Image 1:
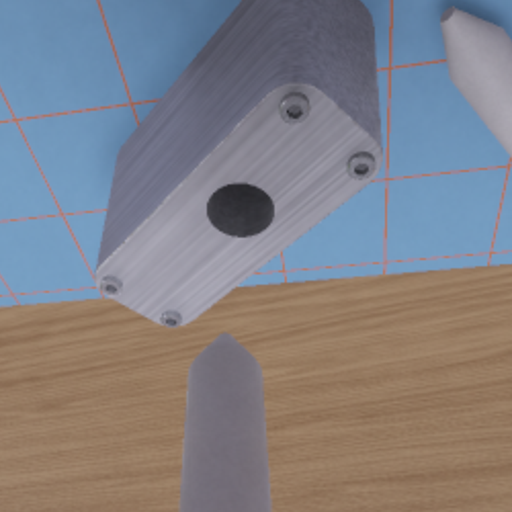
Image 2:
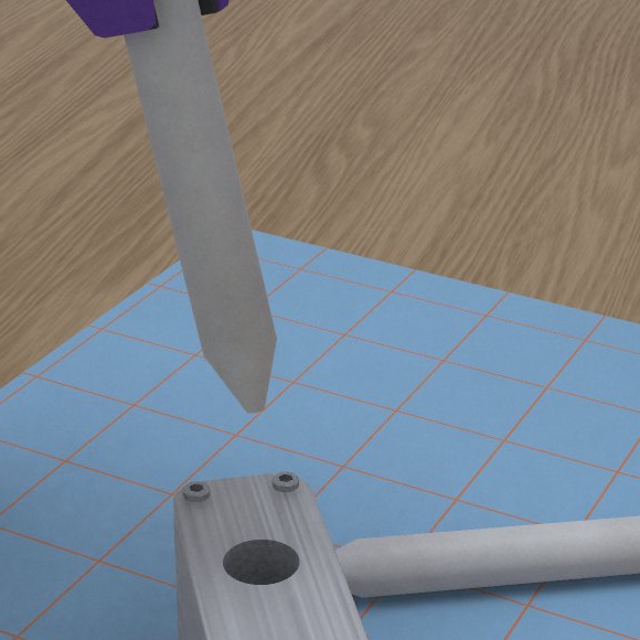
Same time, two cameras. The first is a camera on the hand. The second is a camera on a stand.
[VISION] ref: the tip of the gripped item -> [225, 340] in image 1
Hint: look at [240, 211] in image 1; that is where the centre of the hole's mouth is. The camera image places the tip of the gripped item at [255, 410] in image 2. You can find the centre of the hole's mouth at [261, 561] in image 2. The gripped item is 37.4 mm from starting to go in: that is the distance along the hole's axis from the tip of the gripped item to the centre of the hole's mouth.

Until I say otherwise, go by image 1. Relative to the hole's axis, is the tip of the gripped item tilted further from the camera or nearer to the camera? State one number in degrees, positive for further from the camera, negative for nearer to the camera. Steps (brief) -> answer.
If it were straight, the gripped item would be seen about 52° from end-on
It's seen about 33° from end-on
Its rear end leans 52 - 33 = 19° nearer to the camera, so its tip points further from the camera
Final answer: +19

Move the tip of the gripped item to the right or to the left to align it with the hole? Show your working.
Tip at [225, 340], hole at [240, 211]
Gap along the axis ≈ 37.4 mm
Pushed straight in, it lands at [234, 211]
Its miss has a component of 6.0 px to the left
Scale that way ≈ 4.3 px/mm
Offset = 6.0 / 4.3 = 1.4 mm
Final answer: right

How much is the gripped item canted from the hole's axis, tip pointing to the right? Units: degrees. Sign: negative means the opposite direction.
-2
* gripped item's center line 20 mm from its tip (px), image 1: [225, 399]
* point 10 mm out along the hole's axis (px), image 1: [238, 243]
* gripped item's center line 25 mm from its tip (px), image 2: [225, 287]
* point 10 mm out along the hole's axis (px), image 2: [261, 522]
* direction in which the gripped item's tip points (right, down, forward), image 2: [0.20, 0.93, 0.29]
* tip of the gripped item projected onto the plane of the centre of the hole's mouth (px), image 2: [256, 564]
